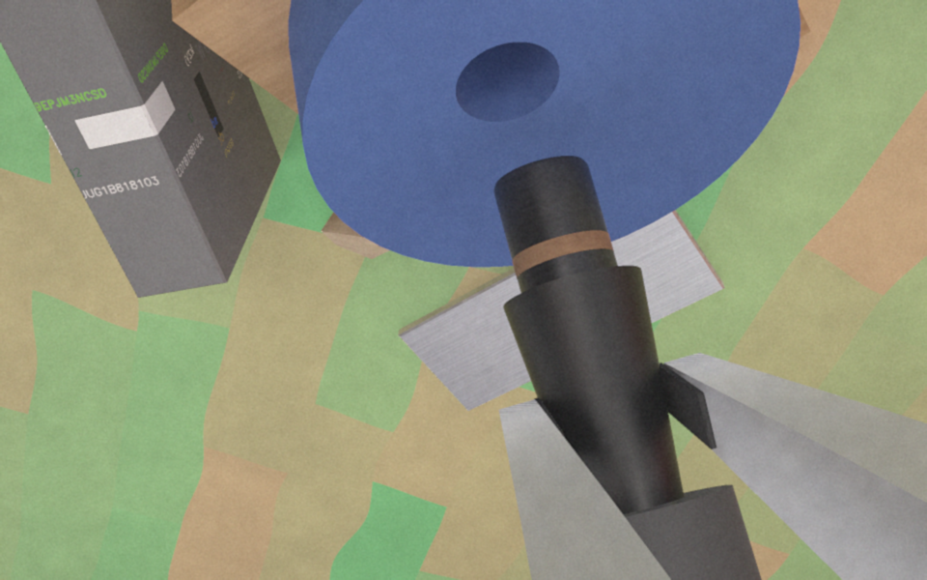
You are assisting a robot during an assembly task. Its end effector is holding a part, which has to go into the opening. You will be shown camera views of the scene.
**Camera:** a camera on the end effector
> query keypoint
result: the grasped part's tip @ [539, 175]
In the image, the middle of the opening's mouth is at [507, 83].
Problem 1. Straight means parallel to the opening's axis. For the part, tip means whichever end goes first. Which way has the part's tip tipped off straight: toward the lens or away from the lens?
Toward the lens, by 20°.
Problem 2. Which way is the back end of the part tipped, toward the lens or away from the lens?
Away from the lens
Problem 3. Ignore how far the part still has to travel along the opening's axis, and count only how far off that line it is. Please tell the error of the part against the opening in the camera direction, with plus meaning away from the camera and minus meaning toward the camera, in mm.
+11.9 mm
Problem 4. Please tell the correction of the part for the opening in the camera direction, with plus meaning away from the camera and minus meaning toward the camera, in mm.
-11.9 mm
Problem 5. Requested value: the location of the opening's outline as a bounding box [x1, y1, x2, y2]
[455, 42, 559, 121]
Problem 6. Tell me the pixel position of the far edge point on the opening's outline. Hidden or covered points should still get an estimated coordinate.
[518, 117]
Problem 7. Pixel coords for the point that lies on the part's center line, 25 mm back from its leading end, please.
[573, 296]
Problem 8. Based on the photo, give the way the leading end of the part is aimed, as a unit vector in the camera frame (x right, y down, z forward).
[-0.24, -0.95, 0.21]
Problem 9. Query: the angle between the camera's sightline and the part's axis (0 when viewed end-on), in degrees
72°
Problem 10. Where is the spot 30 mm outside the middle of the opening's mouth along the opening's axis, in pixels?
[546, 203]
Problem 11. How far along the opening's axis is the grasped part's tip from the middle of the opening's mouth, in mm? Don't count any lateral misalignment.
14.4 mm
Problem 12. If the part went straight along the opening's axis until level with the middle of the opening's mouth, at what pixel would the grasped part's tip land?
[522, 122]
